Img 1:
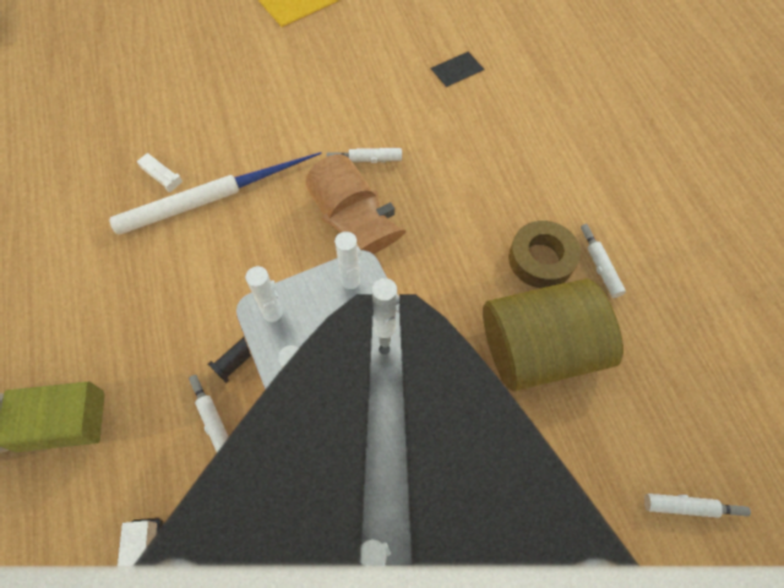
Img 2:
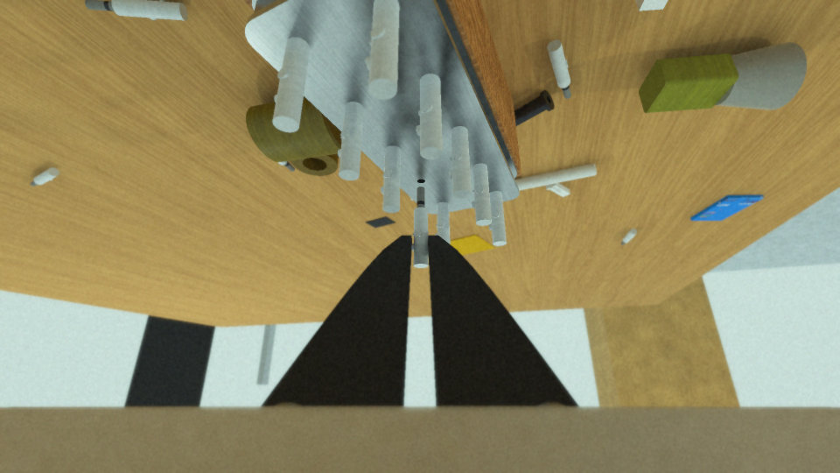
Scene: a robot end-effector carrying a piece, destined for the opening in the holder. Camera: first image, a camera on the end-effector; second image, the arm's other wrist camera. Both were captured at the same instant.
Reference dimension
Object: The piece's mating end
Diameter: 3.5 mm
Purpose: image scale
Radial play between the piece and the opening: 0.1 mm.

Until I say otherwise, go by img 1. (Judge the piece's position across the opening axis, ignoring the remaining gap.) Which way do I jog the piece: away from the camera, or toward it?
toward
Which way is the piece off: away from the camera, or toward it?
away
